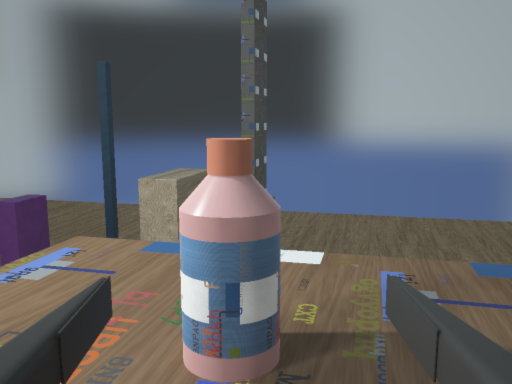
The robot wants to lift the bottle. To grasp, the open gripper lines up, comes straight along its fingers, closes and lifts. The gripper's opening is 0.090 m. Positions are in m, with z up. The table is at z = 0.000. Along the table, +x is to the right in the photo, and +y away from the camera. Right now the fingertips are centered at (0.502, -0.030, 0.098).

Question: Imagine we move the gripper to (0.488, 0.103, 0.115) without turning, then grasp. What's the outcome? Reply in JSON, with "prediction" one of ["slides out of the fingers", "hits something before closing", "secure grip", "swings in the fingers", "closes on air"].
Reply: {"prediction": "slides out of the fingers"}

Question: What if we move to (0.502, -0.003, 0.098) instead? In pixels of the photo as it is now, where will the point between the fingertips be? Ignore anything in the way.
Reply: (250, 268)

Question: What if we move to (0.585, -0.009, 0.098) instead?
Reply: (470, 273)

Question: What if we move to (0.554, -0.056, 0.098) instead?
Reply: (435, 329)

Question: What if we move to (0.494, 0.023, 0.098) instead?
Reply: (231, 250)

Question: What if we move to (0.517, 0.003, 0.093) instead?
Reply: (287, 275)

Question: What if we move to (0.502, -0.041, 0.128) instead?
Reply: (248, 212)
